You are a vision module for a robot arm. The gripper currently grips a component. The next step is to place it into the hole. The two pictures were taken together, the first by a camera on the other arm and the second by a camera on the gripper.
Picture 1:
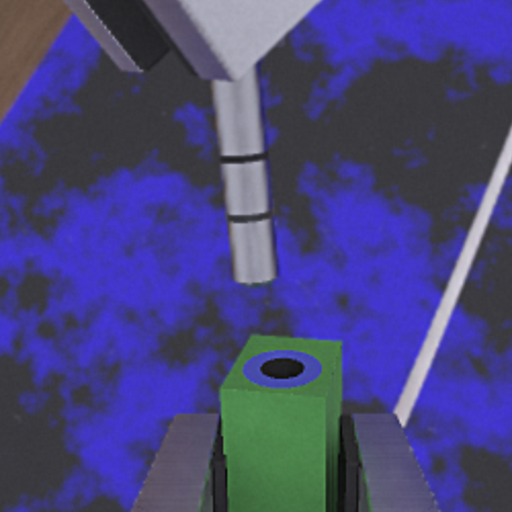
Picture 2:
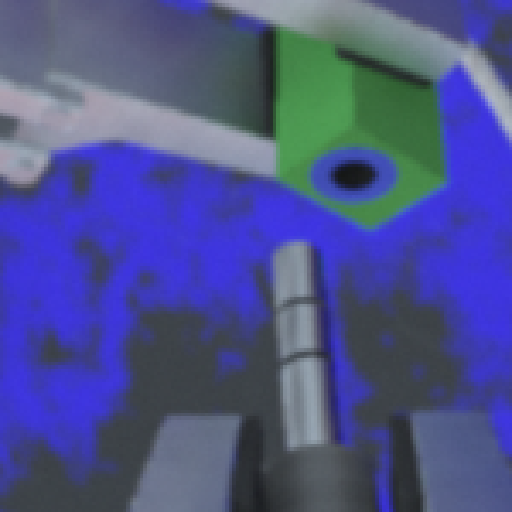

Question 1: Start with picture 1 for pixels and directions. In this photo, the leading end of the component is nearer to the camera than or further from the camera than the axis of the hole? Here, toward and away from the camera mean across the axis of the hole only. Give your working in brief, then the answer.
Picture 1: tip at (257, 282), hole at (282, 368)
Picture 2: tip at (297, 251), hole at (353, 175)
Let g be the gap along the axis, d the offset away from picture 1's camera, and s the offset to the right in picture 1
s ≈ -3.3 mm
In picture 1 it looks 11.5 mm out along the axis: 0.88 g + 0.47 d + 0.01 s = 11.5
In picture 2 it looks -7.4 mm across the axis (right is positive): 0.85 d - 0.52 s = -7.4
Solving: g = 18.8 mm, d = -10.7 mm
=> Nearer
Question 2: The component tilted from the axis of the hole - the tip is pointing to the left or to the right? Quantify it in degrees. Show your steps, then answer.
Tip at (257, 282)
20 mm back along its center line: (241, 132)
If it were straight, that would be at (251, 132)
The difference has a component of 10.4 px to the left
At about 7.97 px/mm, that's 10.4 / 7.97 = 1.3 mm
Its back end leans asin(1.3 / 20) = 4° that way, so its tip points to the right
=> Right, 4°
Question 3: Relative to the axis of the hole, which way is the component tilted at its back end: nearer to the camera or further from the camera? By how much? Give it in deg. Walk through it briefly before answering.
If it were straight, the component would be seen about 69° from end-on
It's seen about 72° from end-on
Its back end leans 72 - 69 = 3° further from the camera, so its tip points nearer to the camera
=> Further, 3°
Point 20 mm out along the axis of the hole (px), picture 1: (279, 248)
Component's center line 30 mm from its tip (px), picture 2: (318, 470)
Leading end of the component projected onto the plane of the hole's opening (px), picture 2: (298, 139)
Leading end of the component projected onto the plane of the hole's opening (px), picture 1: (261, 404)
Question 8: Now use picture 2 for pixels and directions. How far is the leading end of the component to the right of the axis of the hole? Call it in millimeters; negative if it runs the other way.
-7.7
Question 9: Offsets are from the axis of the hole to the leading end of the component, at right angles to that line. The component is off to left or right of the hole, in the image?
Left
